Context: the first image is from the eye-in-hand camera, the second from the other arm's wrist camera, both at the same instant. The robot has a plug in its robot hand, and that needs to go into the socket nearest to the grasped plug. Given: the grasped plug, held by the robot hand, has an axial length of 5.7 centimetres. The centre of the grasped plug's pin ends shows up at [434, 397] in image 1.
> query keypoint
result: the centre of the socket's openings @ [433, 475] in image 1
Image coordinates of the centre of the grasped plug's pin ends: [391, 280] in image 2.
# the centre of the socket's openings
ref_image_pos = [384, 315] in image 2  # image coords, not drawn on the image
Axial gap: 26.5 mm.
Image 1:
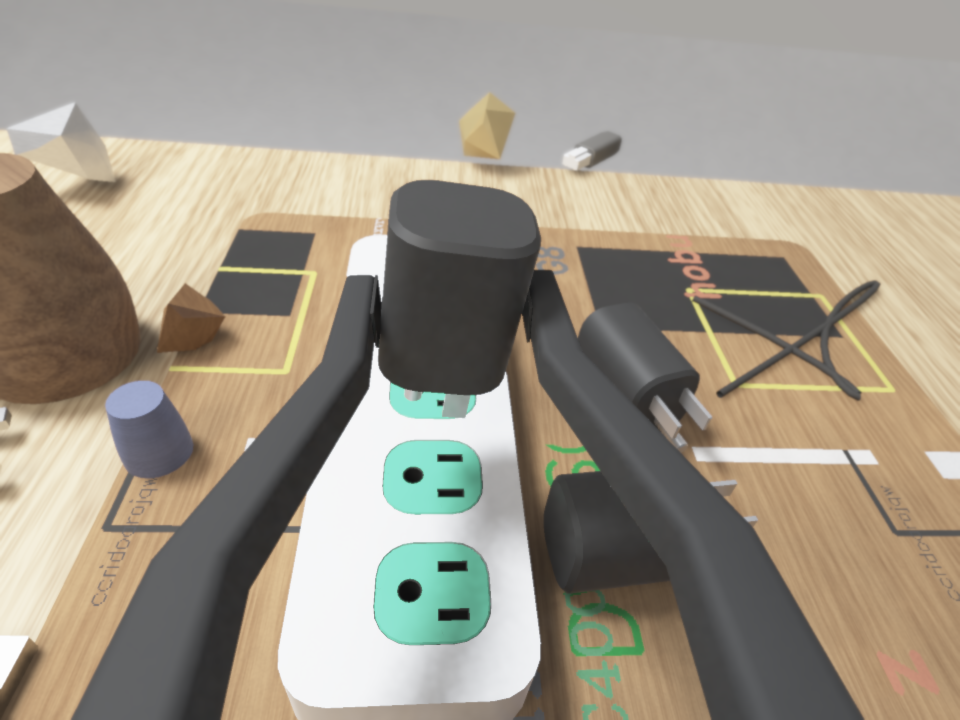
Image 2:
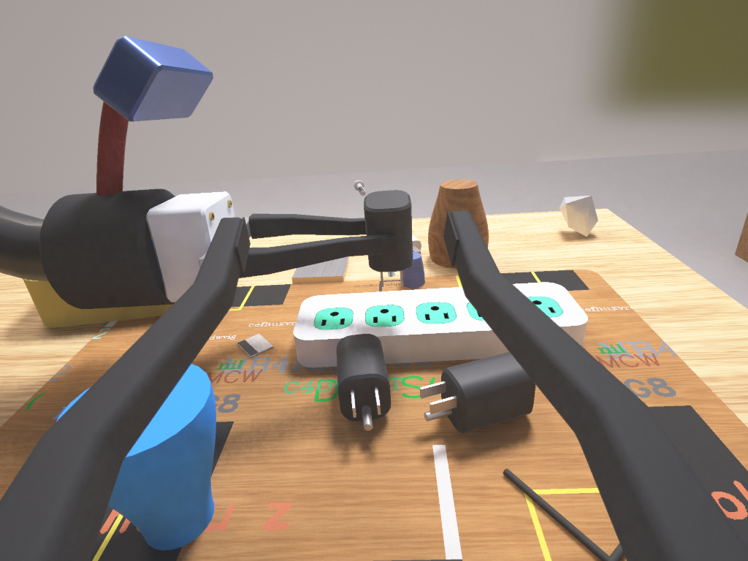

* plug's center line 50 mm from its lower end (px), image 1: [461, 241]
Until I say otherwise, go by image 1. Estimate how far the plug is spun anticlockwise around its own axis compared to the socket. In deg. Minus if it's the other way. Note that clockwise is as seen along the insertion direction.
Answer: 0
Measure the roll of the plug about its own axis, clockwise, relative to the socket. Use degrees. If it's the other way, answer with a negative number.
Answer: 0
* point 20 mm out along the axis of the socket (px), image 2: [382, 289]
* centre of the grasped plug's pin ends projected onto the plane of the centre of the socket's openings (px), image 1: [431, 457]
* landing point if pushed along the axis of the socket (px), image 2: [393, 314]
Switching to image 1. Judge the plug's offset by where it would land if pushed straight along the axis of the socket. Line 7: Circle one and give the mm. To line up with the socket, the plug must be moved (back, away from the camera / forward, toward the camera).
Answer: Forward, toward the camera, 6 mm
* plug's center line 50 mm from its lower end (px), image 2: [387, 210]
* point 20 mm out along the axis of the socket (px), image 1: [435, 431]
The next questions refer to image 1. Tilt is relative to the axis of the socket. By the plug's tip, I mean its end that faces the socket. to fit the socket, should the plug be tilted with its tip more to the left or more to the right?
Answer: right
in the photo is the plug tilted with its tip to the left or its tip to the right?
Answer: left
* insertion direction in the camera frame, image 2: [0.07, 0.89, 0.44]
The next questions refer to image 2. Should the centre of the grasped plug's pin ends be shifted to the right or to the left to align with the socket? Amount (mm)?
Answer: left, 6 mm
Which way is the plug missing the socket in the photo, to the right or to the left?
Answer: It's missing it to the right.
